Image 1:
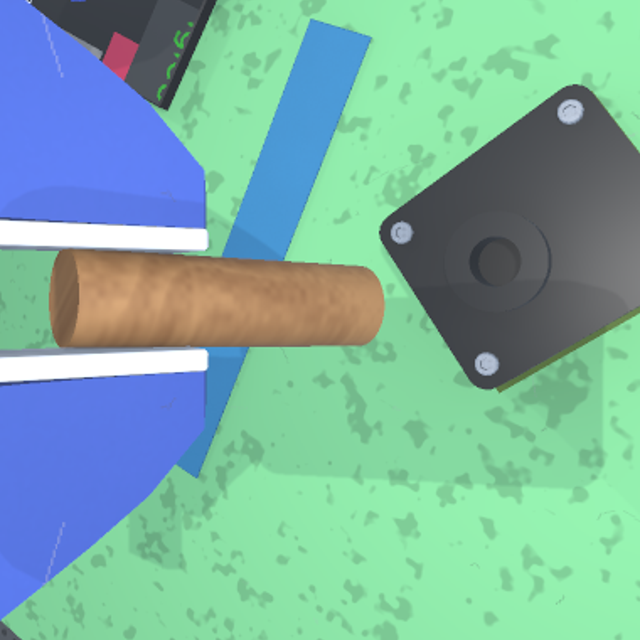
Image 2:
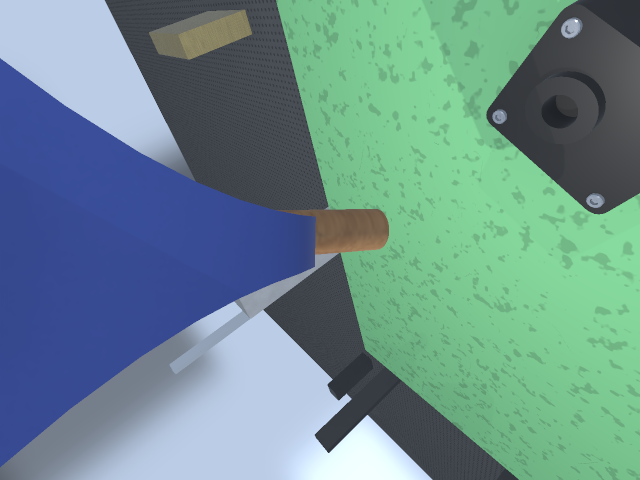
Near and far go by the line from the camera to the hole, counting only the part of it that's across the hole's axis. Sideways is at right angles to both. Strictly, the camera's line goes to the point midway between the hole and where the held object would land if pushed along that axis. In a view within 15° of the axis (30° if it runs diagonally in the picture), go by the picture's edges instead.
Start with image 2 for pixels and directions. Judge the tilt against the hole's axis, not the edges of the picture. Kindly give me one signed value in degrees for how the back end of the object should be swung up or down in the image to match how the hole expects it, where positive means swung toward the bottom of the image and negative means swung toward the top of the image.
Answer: +26°
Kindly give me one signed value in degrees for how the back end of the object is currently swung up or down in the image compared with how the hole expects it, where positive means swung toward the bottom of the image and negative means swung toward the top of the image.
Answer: -26°
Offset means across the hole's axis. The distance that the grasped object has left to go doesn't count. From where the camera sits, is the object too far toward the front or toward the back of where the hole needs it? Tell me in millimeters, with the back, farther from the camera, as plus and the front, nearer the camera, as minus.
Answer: +7 mm
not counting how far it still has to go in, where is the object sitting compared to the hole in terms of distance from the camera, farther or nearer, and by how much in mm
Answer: farther, 7 mm
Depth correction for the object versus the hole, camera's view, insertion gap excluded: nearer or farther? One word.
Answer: nearer
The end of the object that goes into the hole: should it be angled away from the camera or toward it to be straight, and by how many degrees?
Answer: Toward the camera, 15°
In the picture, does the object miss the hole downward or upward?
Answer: It misses upward in the picture.
